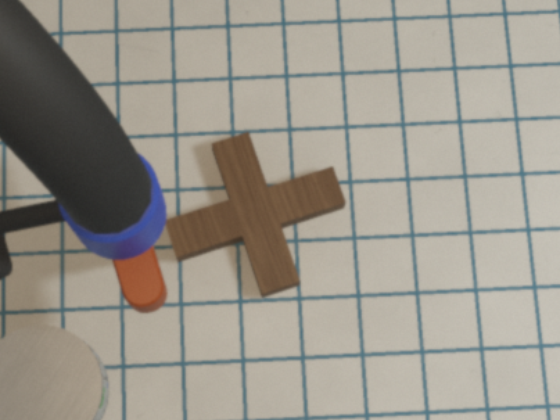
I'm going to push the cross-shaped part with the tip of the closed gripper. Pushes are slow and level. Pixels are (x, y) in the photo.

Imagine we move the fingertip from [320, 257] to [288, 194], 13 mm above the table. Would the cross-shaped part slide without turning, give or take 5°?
No
